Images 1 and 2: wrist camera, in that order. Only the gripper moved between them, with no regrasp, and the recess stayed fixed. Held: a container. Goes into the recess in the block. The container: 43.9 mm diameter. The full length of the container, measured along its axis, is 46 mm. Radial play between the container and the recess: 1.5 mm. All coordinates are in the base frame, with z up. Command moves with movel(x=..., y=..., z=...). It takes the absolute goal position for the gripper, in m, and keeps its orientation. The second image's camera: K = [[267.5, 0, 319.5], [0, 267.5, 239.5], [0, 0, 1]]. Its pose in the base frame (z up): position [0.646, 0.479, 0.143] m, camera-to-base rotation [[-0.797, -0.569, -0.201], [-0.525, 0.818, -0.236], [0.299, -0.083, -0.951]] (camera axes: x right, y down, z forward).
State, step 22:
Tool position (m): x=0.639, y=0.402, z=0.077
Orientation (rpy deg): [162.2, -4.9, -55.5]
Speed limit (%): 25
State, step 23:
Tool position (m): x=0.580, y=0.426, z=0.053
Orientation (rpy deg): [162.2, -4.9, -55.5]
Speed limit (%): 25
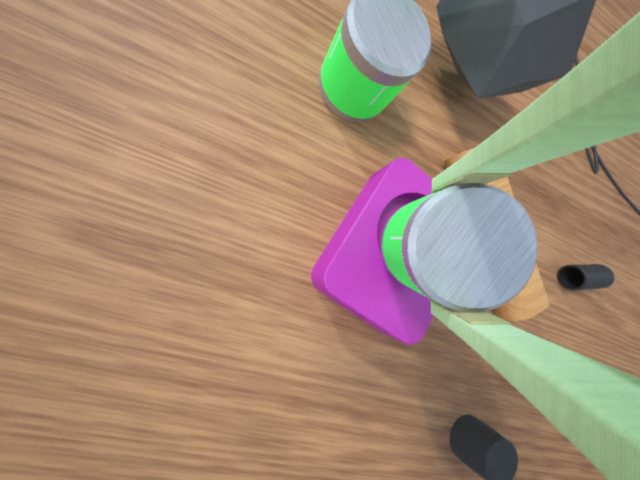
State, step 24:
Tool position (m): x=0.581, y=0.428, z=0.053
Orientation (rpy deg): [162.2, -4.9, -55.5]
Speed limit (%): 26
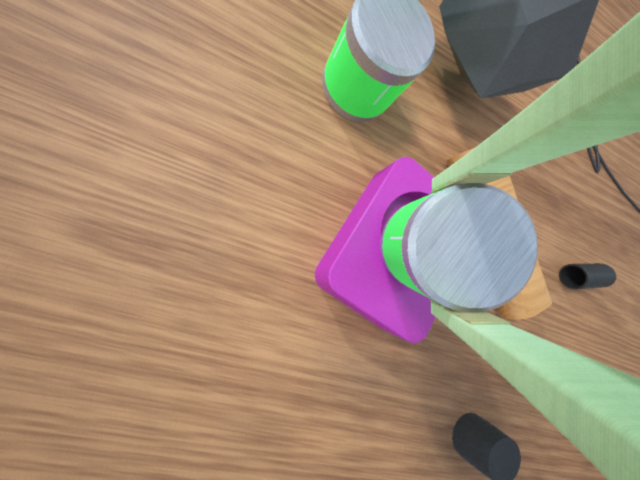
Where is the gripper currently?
x=0.581, y=0.428, z=0.053

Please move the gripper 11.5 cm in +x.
movel(x=0.696, y=0.428, z=0.053)

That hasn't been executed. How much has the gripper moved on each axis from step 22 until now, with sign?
x=-0.058, y=0.026, z=-0.024
